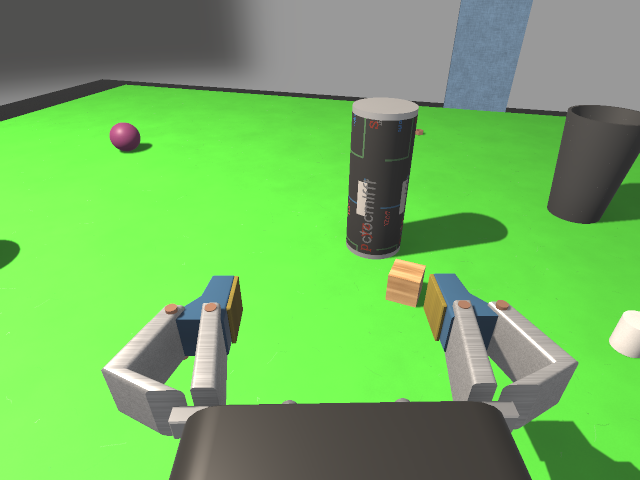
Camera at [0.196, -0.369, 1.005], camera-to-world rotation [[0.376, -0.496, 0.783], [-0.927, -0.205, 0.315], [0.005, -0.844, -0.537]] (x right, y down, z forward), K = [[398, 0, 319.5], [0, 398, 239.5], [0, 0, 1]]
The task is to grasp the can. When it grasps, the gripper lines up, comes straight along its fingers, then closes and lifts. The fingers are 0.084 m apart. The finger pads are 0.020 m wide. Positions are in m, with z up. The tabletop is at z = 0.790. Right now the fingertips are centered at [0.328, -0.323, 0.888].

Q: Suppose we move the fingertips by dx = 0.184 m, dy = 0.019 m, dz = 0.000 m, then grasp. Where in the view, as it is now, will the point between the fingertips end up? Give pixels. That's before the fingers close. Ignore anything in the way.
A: [389, 154]

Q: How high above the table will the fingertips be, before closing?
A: 0.097 m

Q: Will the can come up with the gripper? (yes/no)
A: no
